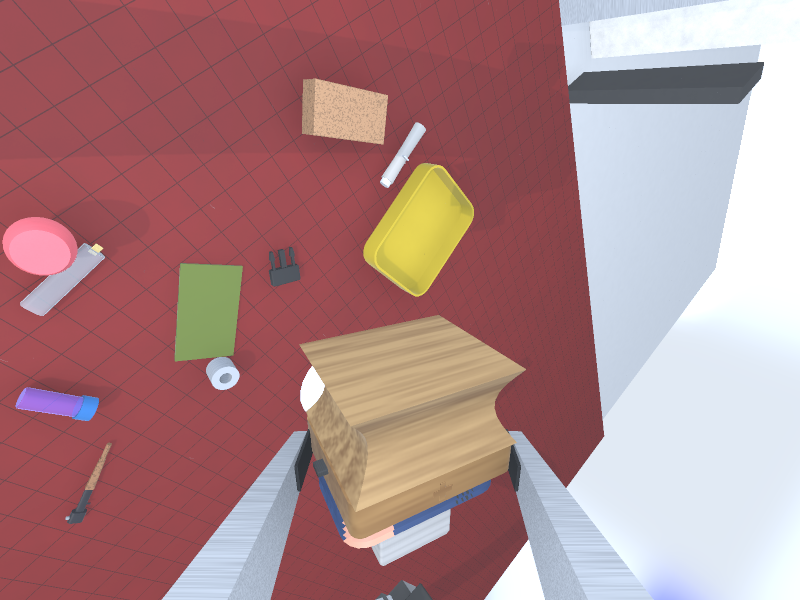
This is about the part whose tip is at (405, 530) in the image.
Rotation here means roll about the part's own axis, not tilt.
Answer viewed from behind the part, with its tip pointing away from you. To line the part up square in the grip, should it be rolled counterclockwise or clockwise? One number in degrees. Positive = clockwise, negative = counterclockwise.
29
